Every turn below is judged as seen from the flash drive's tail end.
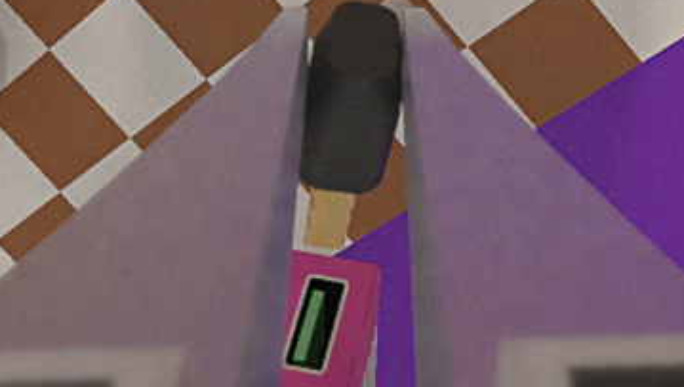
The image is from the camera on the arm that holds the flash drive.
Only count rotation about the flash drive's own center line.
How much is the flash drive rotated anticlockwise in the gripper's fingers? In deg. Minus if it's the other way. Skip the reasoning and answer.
-3
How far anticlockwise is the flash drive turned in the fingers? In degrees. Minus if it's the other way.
-3
